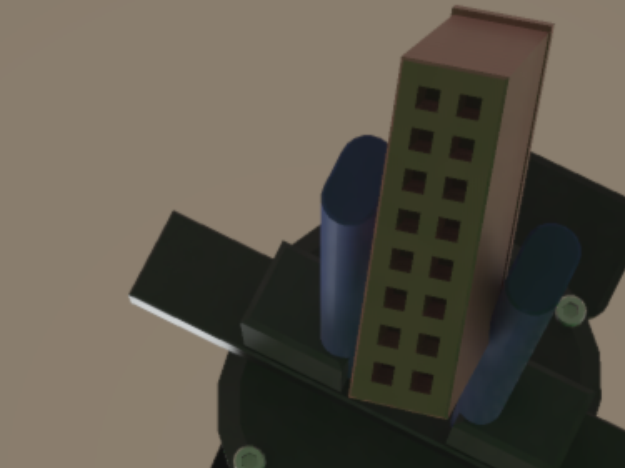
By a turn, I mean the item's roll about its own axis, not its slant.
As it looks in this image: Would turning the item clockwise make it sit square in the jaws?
Yes

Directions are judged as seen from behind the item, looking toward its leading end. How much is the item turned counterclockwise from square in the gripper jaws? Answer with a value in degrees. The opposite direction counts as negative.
-14

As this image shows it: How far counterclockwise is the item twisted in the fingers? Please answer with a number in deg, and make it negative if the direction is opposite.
14

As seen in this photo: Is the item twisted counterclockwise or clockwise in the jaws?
Counterclockwise
